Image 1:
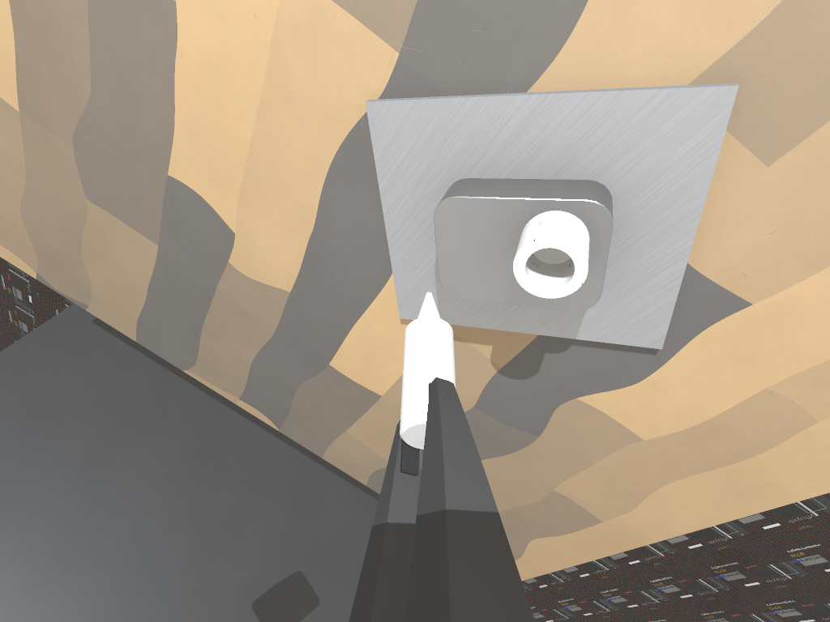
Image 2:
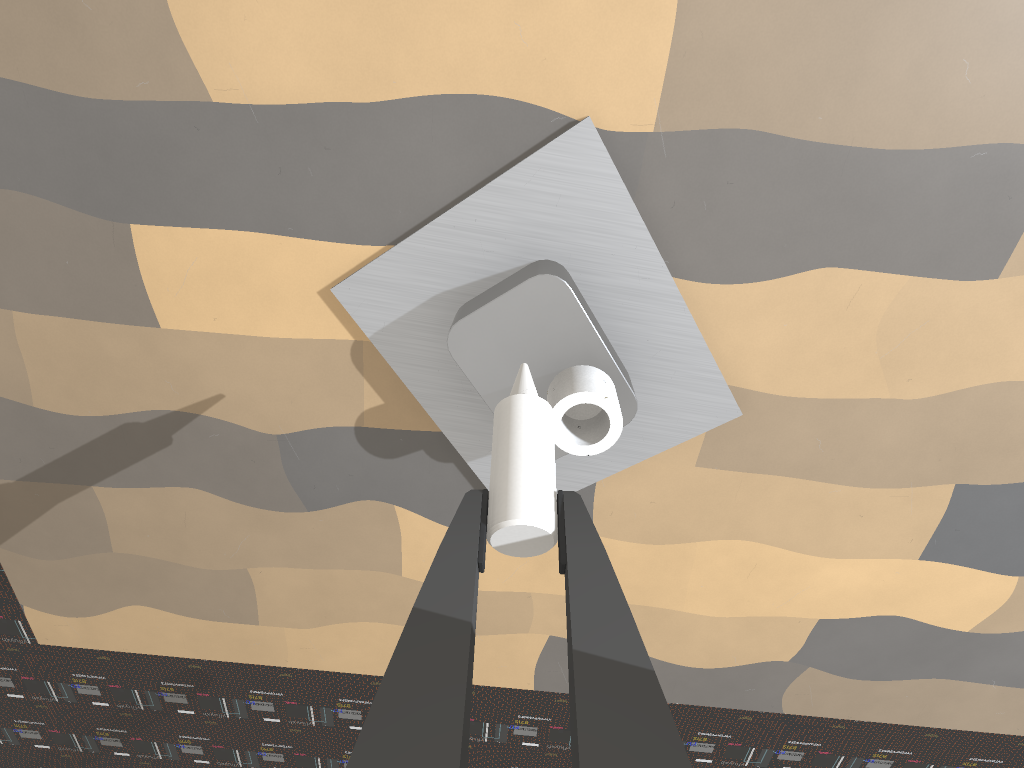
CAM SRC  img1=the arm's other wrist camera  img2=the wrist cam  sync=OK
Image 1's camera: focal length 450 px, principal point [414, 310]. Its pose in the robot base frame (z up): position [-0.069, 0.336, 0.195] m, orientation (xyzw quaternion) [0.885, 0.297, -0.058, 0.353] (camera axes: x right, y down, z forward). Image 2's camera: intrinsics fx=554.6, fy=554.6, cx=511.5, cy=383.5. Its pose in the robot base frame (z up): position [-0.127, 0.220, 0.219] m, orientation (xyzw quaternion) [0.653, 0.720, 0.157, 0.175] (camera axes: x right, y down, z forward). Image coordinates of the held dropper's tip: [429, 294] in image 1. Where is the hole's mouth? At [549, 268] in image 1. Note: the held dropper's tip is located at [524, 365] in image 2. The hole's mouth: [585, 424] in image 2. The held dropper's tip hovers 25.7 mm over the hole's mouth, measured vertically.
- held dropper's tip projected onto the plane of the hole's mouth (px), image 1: [445, 261]
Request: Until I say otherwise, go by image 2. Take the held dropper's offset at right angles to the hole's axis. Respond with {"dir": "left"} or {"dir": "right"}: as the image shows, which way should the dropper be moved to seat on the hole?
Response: {"dir": "right"}
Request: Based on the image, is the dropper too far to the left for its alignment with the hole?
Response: Yes
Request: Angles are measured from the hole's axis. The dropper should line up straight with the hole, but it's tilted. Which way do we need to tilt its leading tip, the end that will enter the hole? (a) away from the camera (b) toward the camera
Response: a
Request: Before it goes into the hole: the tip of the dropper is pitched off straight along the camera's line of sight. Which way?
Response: Toward the lens
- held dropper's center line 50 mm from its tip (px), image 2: [522, 494]
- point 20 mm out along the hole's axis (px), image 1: [544, 296]
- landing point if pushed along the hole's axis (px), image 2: [526, 336]
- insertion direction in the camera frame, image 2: [0.05, -0.45, 0.89]
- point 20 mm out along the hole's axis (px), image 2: [589, 453]
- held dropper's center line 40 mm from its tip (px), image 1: [428, 373]
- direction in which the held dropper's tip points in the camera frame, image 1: [0.02, -0.71, 0.71]
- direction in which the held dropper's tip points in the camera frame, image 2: [0.02, -0.71, 0.71]
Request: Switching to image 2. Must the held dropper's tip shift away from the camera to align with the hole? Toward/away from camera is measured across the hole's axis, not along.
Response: yes
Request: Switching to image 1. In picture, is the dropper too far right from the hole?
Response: No
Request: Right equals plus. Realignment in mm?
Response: 42.8 mm
